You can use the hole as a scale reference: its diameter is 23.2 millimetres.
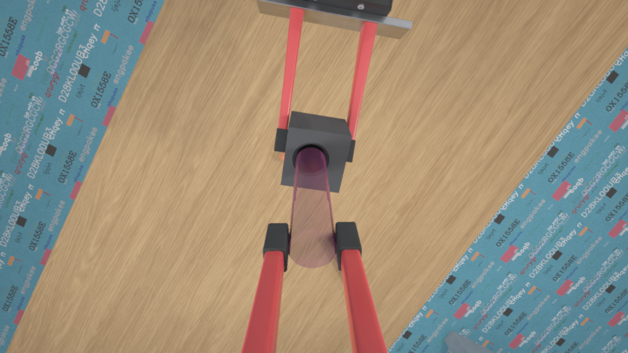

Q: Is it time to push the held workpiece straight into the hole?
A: Yes. It's lined up and straight, so slide it straight in.
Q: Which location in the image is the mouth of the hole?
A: x=310, y=159
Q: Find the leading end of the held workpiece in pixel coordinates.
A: x=310, y=160
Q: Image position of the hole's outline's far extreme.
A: x=311, y=174
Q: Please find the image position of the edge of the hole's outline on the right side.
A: x=326, y=159
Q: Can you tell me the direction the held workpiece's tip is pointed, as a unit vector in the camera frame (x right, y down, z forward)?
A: [-0.02, -0.44, 0.90]
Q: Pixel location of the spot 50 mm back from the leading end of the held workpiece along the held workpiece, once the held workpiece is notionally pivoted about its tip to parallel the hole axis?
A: x=311, y=195
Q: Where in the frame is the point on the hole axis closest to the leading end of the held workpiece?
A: x=310, y=160
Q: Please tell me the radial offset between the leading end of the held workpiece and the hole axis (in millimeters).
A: 0.0 mm
